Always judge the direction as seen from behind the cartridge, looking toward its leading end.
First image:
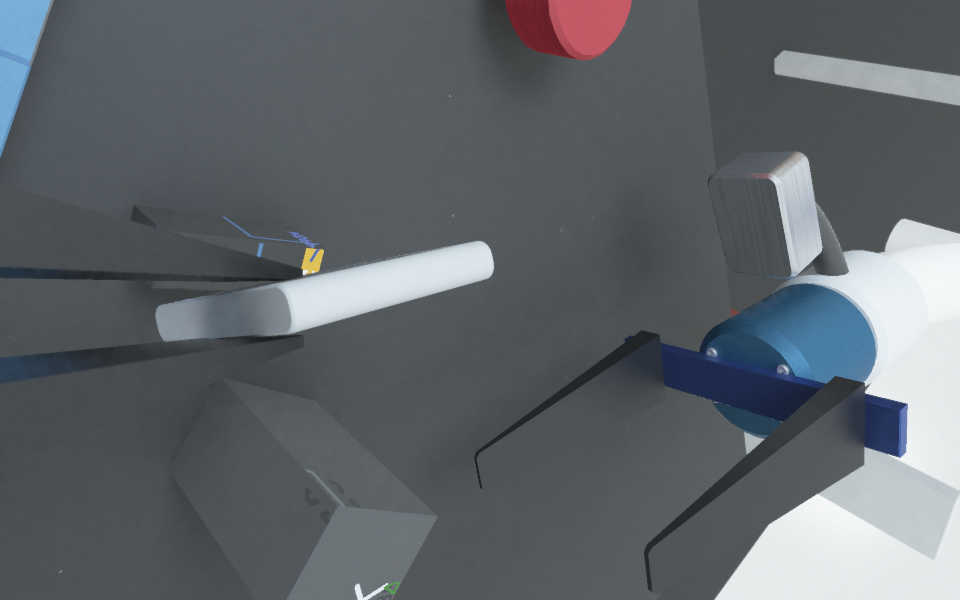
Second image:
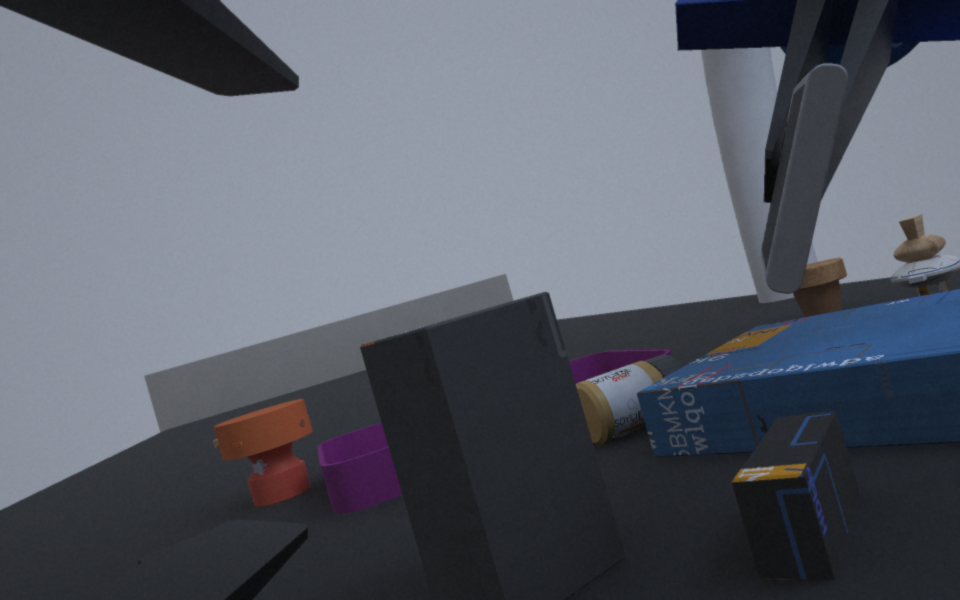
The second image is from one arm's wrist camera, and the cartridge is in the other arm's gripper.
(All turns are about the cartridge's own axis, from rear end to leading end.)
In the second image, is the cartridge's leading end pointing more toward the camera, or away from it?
Toward

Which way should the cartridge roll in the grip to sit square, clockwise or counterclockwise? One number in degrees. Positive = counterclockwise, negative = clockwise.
-4.1
